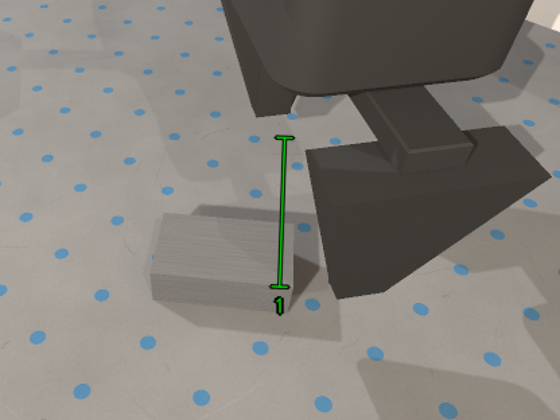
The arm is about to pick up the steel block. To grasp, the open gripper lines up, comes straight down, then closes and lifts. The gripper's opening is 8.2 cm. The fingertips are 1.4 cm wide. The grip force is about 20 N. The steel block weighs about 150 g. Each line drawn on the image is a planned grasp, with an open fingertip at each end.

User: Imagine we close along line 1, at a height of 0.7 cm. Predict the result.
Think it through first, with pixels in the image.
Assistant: Open fingertips: (279, 286) and (284, 137)
Way in: a finger hits the steel block at (261, 270).
Answer: A finger hits the steel block on the way in.
